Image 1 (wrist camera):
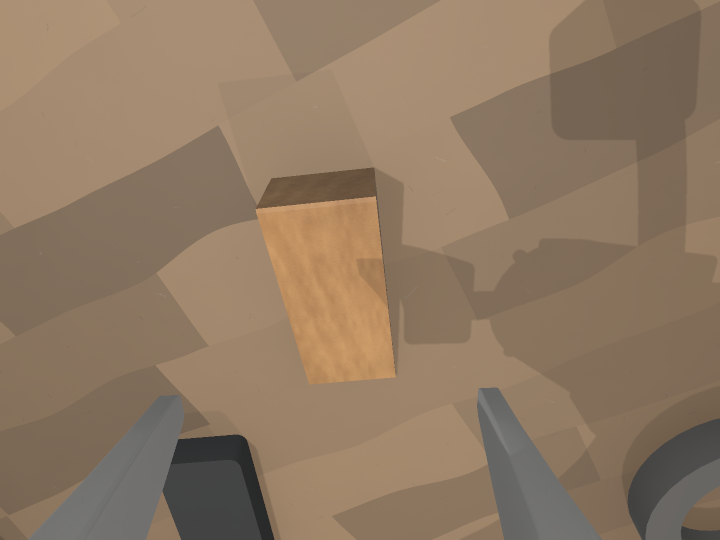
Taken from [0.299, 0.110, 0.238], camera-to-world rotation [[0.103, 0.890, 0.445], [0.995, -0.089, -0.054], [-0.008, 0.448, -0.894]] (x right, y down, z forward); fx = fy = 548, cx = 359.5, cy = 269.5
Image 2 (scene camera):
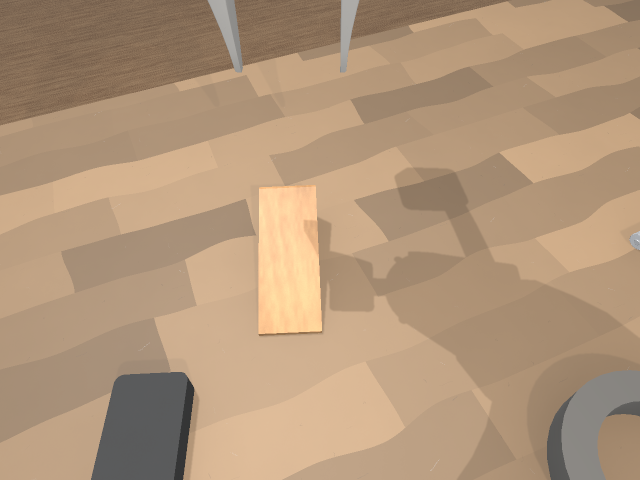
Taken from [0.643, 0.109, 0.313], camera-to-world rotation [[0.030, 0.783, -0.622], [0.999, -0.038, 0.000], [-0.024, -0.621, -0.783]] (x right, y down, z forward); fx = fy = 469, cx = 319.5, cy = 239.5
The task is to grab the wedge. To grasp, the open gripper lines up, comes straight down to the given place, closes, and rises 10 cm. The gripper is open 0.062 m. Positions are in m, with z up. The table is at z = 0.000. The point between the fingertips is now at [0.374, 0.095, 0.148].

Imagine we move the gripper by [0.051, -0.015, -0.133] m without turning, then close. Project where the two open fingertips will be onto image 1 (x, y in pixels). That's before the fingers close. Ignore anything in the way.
[263, 302] and [395, 299]

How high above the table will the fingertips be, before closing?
0.015 m

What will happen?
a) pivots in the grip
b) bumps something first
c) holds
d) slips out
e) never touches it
c
